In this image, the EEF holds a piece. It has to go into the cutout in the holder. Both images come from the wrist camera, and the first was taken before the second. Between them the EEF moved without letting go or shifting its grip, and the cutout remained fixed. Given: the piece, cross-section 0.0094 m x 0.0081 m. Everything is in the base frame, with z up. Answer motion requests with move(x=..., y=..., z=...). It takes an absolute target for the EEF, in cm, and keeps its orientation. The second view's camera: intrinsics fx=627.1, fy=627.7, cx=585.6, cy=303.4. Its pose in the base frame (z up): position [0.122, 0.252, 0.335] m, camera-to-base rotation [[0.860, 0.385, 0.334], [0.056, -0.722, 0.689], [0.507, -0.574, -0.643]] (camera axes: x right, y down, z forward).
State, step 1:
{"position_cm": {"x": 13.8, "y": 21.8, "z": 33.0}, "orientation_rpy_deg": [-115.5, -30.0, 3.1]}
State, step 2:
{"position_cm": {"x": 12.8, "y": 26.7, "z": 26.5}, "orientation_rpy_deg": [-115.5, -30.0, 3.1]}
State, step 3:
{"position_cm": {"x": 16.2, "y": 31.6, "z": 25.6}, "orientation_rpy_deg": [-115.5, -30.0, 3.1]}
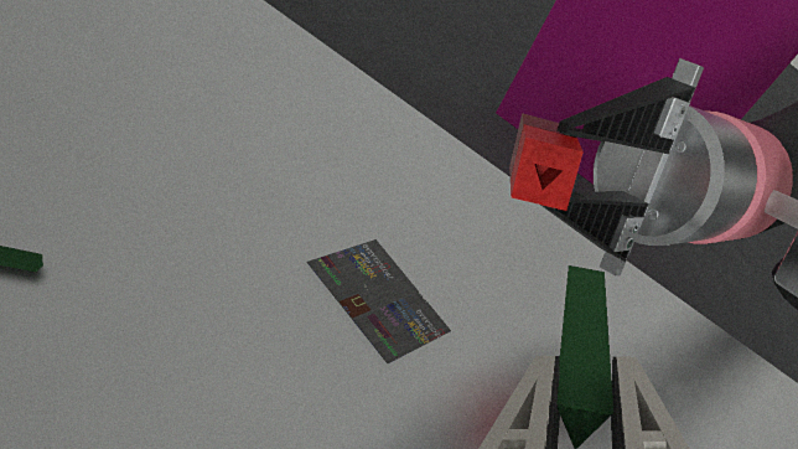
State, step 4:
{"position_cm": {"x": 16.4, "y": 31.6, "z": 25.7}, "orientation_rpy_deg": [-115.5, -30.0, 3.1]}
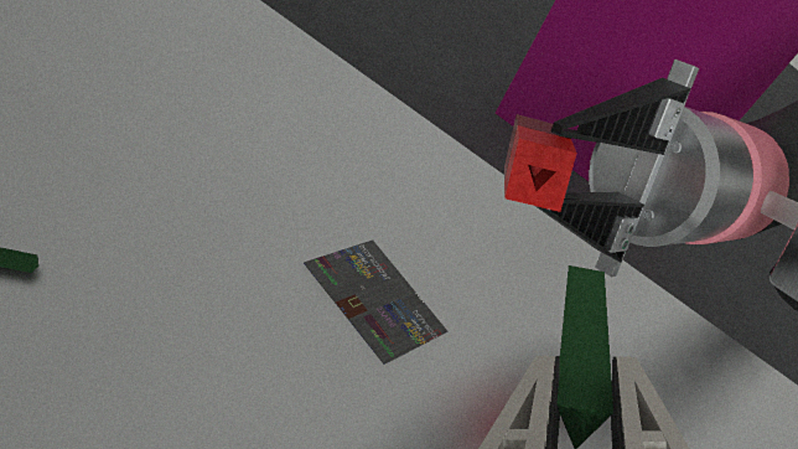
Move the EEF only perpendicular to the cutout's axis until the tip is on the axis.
move(x=15.5, y=31.6, z=25.8)
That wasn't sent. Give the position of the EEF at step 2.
{"x": 12.8, "y": 26.7, "z": 26.5}
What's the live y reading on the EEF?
31.6
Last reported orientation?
[-115.5, -30.0, 3.1]
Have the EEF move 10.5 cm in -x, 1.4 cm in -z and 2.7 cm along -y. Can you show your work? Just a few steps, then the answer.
Now at {"x": 16.4, "y": 31.6, "z": 25.7}
Move by {"x": -10.5, "y": -2.7, "z": -1.4}
x: 16.4 - 10.5 = 5.9
y: 31.6 - 2.7 = 28.9
z: 25.7 - 1.4 = 24.3
Final answer: move(x=5.9, y=28.9, z=24.3)
